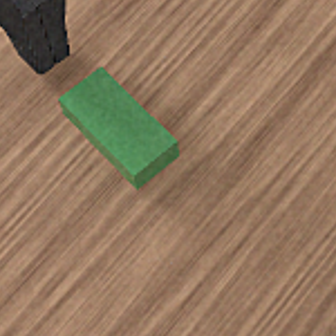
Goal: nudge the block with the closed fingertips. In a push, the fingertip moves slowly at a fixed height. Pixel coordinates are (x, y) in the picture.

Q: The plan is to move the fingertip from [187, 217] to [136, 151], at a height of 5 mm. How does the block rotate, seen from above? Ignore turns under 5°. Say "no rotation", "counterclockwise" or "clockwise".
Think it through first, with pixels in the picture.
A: In the picture, it goes mostly up.
The center of mass is at [118, 127].
The push's line passes through the center of mass.
Pushing up, through the center of mass, slides it with almost no turn.
Answer: no rotation
